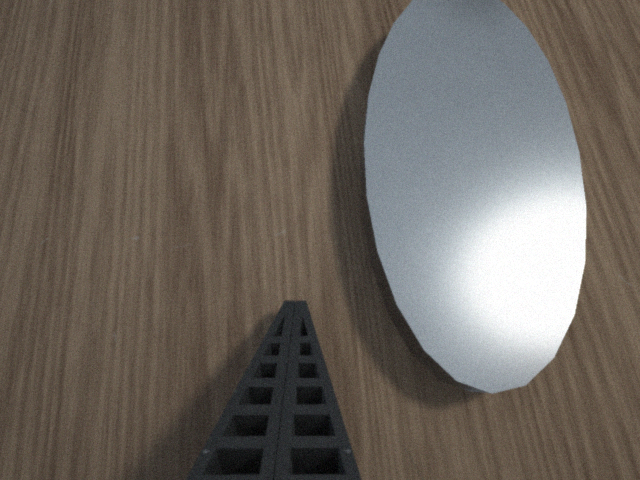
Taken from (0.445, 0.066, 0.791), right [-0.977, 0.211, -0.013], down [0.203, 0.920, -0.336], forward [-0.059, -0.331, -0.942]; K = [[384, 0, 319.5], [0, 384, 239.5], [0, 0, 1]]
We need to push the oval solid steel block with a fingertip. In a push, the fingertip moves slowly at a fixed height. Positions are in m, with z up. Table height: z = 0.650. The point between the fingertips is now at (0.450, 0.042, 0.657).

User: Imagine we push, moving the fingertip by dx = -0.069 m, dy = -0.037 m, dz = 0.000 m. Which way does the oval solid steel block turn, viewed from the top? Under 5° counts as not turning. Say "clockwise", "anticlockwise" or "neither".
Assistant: anticlockwise

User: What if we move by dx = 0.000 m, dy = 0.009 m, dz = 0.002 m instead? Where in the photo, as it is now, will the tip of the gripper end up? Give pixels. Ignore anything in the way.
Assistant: (300, 335)
